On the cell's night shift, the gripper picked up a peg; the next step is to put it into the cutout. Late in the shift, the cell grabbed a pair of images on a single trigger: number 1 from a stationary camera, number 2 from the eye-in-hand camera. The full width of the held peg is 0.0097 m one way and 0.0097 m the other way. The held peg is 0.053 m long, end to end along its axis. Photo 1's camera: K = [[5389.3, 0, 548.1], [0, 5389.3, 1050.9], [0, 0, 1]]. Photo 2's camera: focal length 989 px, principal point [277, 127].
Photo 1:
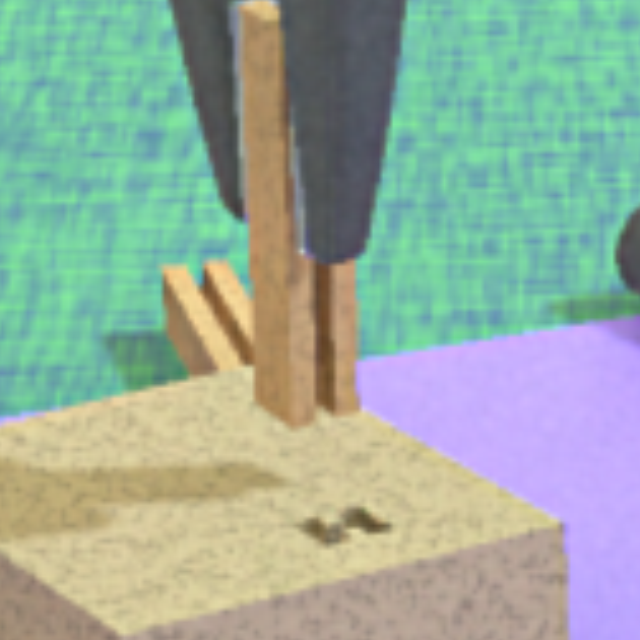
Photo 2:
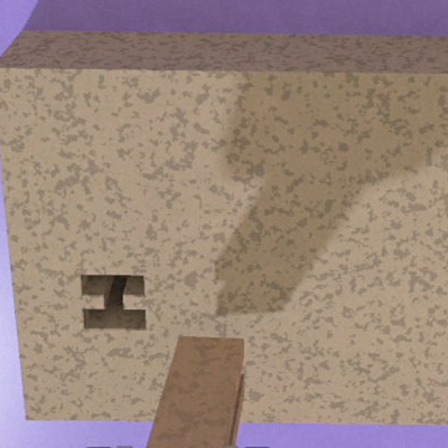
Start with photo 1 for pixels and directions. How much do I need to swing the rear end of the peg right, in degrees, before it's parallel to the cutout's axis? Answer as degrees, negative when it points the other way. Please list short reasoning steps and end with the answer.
Tip at [307, 407]
10 mm back along its center line: [304, 334]
If it were straight, that would be at [303, 332]
The difference has a component of 1.7 px right
At about 7.96 px/mm, that's 1.7 / 7.96 = 0.2 mm
Its rear end leans asin(0.2 / 10) = 1° that way, so its tip points left
So: -1

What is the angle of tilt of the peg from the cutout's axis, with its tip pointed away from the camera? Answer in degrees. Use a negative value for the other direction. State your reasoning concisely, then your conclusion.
If it were straight, the peg would be seen about 70° from end-on
It's seen about 66° from end-on
Its rear end leans 70 - 66 = 4° towards the camera, so its tip points away from the camera
So: 4

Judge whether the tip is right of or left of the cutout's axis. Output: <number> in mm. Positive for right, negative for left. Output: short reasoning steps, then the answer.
Tip at [307, 407], cutout at [342, 524]
Gap along the axis ≈ 9.7 mm
Pushed straight in, it lands at [311, 479]
Its miss has a component of 28.2 px left
Scale that way ≈ 7.94 px/mm
Offset = 28.2 / 7.94 = 3.6 mm
So: -3.6

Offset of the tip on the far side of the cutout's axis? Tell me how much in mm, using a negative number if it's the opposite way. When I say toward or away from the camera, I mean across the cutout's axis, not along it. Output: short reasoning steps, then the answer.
Photo 1: tip at [307, 407], cutout at [342, 524]
Photo 2: tip at [212, 364], cutout at [113, 302]
Let g be the gap along the axis, d the offset away from photo 1's camera, and s the offset to the right in photo 1
s ≈ -3.6 mm
In photo 1 it looks 15.0 mm out along the axis: 0.93 g + 0.36 d = 15.0
In photo 2 it looks 16.8 mm across the axis (right is positive): 0.98 d - 0.21 s = 16.8
Solving: g = 9.8 mm, d = 16.4 mm
So: 16.4
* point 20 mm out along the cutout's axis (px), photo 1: [333, 372]
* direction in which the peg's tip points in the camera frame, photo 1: [0.01, 0.86, 0.52]
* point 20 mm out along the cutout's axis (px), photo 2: [91, 379]
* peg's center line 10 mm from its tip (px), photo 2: [202, 405]
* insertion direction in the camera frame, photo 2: [0.00, -0.38, 0.93]
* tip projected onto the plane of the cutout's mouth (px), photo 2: [215, 328]

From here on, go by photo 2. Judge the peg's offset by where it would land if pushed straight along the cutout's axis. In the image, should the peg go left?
Yes

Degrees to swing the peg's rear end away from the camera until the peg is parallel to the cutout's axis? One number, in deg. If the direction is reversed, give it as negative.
0
